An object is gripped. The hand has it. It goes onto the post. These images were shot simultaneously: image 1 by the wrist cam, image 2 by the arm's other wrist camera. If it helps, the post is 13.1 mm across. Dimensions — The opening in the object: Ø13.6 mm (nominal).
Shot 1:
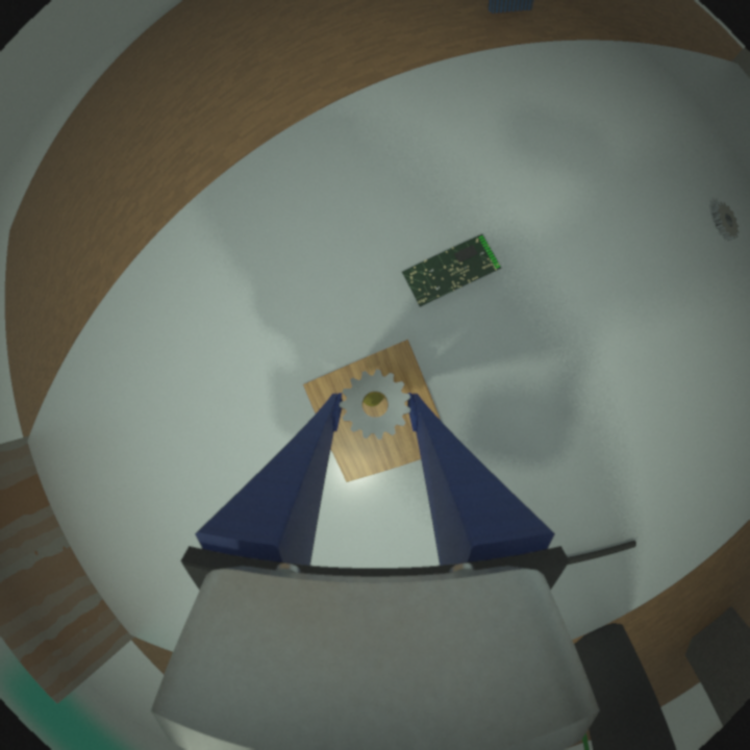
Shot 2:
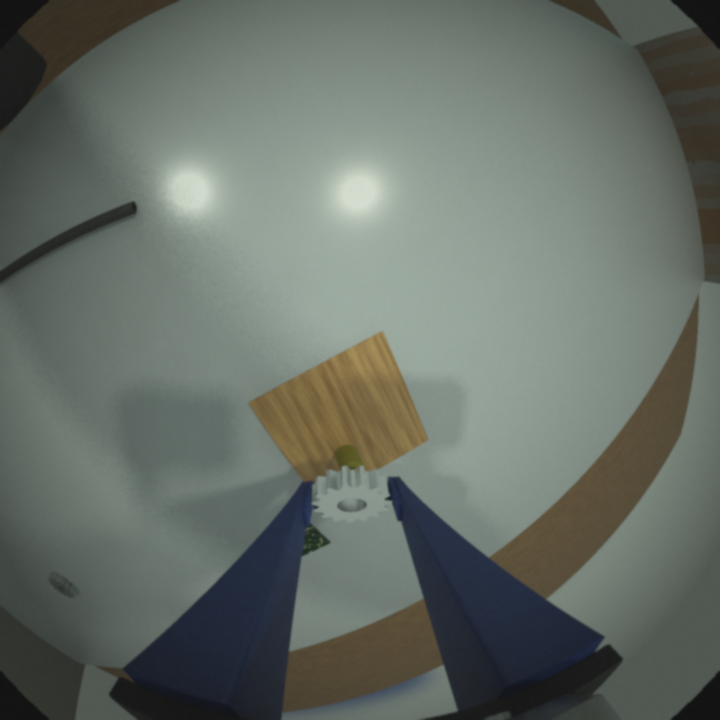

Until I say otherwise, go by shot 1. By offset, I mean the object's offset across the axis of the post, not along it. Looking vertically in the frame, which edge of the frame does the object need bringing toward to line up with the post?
The top edge
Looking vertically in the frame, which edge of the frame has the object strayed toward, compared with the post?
The bottom edge
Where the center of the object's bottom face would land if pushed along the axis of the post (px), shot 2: x=344, y=471
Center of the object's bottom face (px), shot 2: x=350, y=488
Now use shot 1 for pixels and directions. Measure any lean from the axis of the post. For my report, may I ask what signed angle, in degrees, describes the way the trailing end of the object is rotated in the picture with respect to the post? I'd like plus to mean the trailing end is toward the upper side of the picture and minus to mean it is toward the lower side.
+18°
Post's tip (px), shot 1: x=371, y=396
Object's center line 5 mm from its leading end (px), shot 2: x=351, y=496
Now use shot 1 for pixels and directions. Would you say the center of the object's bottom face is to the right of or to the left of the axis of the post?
Right
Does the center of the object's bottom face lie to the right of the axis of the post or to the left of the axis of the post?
Right
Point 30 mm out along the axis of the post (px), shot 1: x=358, y=406
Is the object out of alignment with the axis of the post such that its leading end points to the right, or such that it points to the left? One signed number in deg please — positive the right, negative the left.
-11
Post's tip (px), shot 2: x=354, y=473
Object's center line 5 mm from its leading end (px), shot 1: x=375, y=405
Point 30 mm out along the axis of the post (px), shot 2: x=371, y=511
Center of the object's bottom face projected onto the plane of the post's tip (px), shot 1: x=380, y=401
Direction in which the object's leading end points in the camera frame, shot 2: [-0.07, -0.54, 0.84]
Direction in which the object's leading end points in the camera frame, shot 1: [0.00, 0.20, 0.98]
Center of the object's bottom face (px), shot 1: x=375, y=406
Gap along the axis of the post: 14.0 mm
